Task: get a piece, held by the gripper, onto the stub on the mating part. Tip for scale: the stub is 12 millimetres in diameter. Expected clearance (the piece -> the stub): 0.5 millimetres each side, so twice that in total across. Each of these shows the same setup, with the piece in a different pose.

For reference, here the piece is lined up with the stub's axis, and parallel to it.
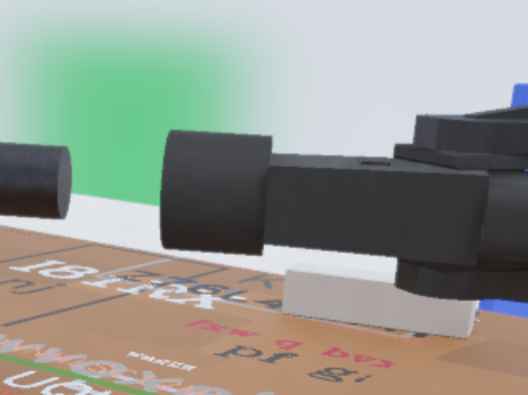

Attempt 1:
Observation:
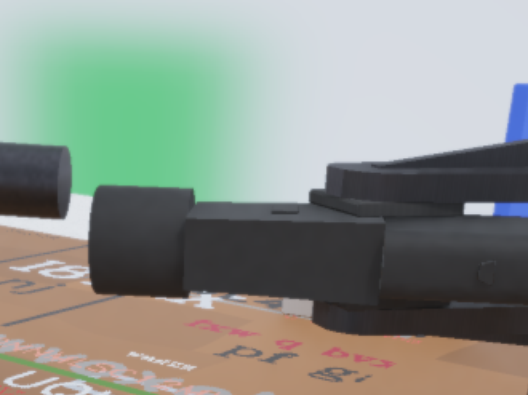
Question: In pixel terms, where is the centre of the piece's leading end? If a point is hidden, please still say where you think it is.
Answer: (97, 239)
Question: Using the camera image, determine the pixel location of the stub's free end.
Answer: (64, 183)

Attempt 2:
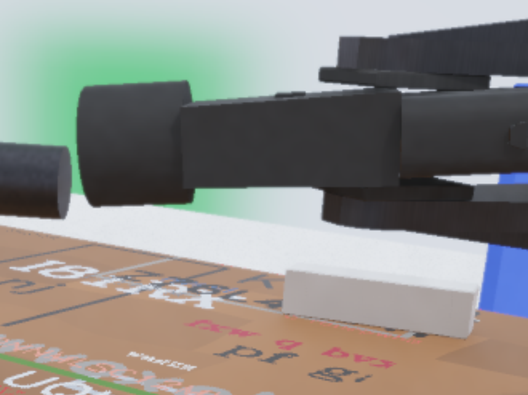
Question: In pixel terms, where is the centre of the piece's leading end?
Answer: (88, 147)
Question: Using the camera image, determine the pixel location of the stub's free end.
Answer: (64, 183)

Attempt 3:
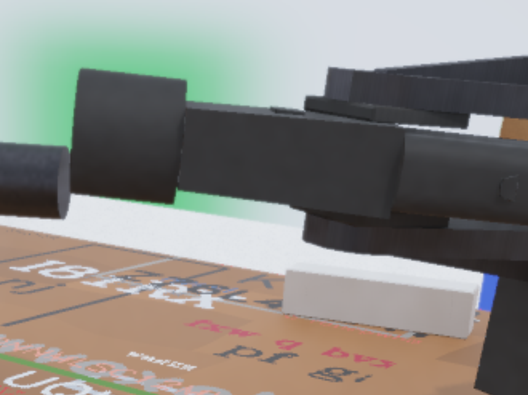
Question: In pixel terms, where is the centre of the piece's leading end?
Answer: (74, 131)
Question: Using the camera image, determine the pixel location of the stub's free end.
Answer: (64, 183)

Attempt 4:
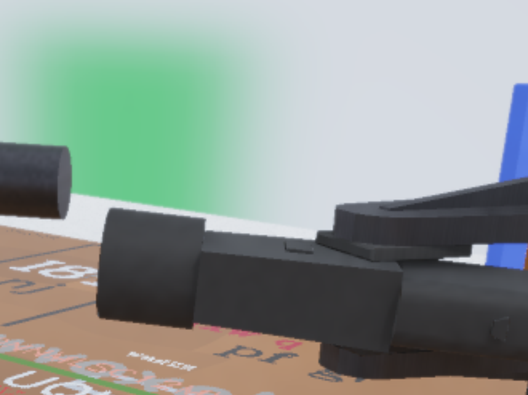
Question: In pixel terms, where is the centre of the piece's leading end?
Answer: (104, 263)
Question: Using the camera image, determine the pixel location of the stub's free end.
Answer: (64, 183)

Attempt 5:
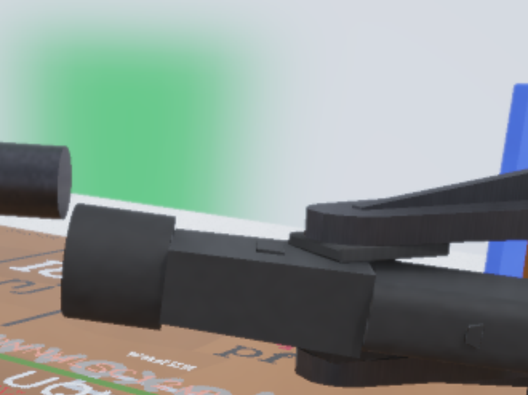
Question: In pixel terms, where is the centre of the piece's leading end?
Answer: (70, 260)
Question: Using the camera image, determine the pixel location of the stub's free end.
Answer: (64, 183)
